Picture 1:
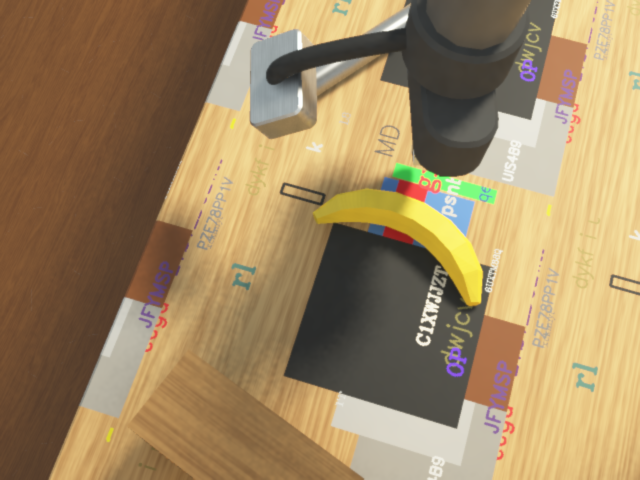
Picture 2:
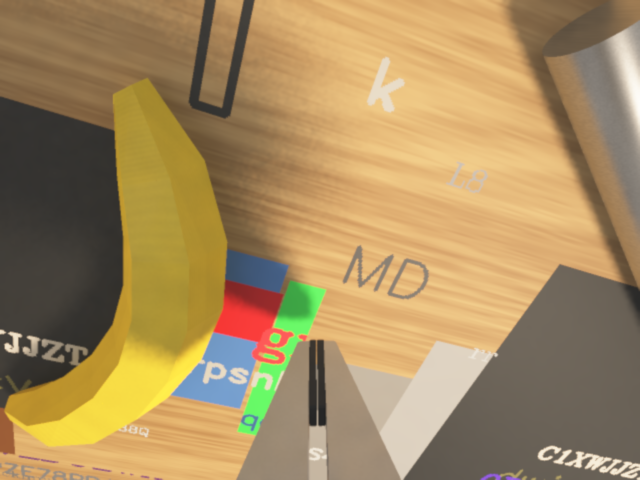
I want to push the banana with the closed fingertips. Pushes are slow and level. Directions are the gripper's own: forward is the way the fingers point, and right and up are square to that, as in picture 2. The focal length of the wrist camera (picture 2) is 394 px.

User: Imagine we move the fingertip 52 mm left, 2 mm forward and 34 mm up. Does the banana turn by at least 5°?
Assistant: Yes

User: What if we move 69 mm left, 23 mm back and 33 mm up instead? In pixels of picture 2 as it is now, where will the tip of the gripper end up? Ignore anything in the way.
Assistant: [26, 329]
